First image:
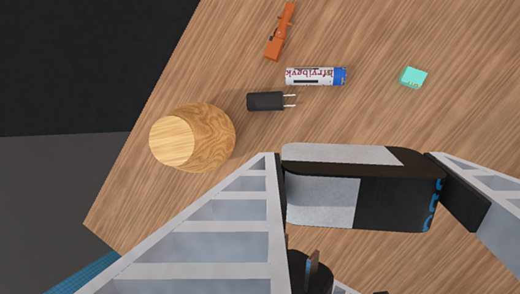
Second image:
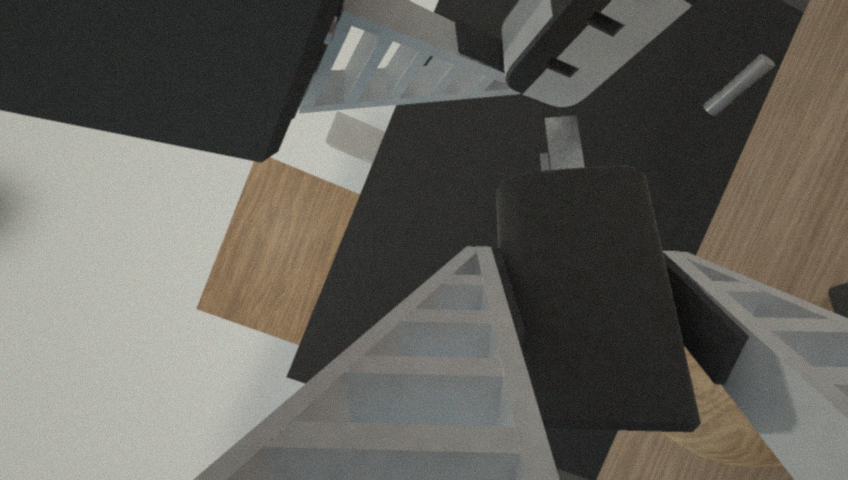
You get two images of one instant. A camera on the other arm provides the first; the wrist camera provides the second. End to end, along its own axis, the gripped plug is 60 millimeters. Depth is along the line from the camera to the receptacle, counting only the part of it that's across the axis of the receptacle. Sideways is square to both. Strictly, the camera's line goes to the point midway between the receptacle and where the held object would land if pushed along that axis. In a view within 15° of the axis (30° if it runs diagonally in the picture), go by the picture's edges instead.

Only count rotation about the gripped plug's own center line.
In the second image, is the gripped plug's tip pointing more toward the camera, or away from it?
away

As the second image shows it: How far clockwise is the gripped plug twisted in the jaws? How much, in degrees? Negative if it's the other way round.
-10.4

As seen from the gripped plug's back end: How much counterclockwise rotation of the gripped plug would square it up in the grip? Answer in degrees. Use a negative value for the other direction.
-10.4

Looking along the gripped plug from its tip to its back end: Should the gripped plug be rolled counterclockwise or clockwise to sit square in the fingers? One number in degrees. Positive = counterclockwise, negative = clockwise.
10.4
